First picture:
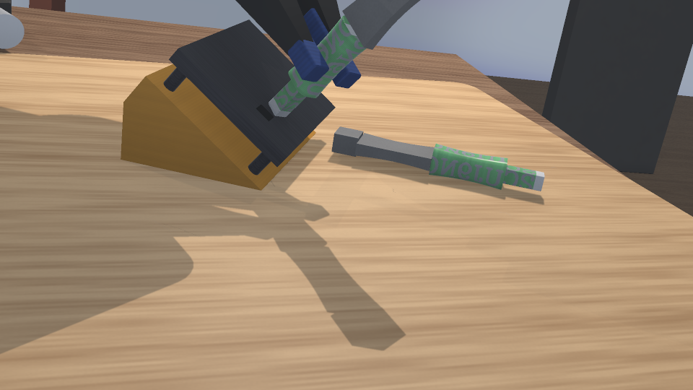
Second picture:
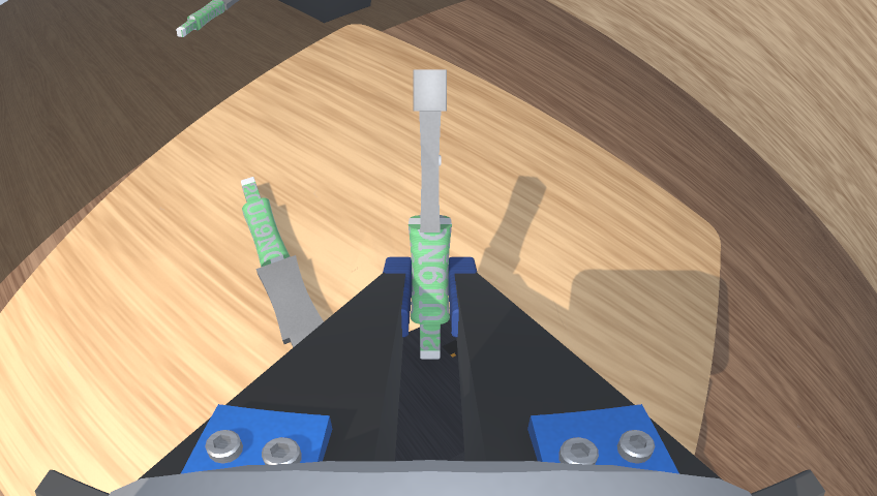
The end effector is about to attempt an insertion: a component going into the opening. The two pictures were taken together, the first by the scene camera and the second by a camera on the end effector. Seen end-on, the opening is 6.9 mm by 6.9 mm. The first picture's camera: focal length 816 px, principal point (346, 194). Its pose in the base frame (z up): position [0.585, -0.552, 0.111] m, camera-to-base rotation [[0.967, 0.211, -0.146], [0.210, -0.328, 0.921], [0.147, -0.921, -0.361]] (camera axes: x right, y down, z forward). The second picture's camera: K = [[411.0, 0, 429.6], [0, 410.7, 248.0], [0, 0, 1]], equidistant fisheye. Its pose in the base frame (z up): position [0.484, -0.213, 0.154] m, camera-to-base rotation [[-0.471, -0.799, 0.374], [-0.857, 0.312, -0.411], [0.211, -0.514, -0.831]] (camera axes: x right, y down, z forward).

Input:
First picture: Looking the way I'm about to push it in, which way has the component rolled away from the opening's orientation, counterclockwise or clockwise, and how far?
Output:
Clockwise, 30.3°.
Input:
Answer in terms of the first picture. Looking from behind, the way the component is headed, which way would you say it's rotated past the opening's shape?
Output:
Clockwise.
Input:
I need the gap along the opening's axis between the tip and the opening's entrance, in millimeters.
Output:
0.6 mm
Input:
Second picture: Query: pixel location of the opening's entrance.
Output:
(455, 347)
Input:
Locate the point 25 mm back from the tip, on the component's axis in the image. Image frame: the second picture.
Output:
(430, 288)
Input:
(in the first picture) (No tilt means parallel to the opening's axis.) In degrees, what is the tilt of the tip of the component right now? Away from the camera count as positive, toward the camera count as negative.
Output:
+7.5°
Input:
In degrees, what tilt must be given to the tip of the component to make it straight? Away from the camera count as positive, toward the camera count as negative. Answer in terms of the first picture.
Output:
-7.5°
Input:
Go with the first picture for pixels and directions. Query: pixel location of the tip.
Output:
(276, 110)
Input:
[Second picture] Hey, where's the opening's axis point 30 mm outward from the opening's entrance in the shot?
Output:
(448, 273)
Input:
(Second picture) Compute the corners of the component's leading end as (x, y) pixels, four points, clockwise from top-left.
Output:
(420, 347), (439, 347), (439, 359), (420, 359)
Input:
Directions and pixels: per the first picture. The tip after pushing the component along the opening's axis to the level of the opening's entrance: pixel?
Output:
(275, 111)
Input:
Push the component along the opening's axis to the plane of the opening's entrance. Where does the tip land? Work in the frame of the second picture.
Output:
(430, 354)
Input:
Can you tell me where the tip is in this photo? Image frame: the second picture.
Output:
(430, 353)
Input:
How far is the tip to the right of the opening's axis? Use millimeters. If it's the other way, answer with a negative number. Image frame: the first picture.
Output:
+2.6
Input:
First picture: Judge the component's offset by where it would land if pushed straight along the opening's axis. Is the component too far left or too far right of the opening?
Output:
right
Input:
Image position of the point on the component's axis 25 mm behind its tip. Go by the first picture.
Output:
(318, 68)
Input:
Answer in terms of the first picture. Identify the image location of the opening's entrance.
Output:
(265, 112)
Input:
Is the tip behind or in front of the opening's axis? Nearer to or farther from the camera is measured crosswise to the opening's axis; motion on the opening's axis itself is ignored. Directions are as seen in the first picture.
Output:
Behind
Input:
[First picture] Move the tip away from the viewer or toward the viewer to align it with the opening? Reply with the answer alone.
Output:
Toward
